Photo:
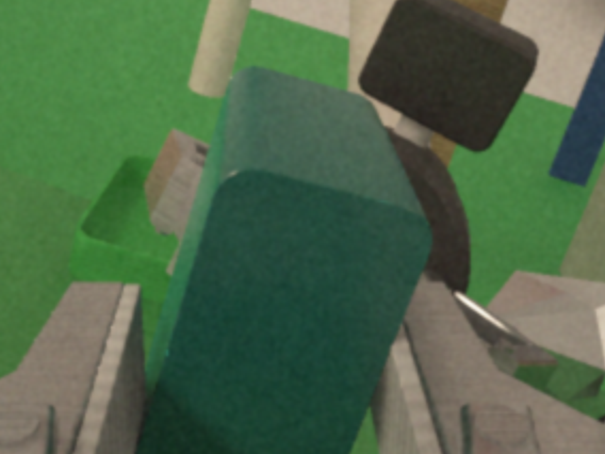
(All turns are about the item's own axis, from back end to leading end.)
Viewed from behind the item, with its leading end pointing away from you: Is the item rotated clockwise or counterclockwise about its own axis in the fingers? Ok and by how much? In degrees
Clockwise, 16 degrees
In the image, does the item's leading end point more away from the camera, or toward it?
Away
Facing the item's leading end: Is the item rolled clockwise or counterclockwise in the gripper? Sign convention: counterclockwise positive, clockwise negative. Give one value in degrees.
16
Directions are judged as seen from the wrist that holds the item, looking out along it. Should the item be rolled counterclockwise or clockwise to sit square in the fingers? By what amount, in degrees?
Counterclockwise, 16 degrees
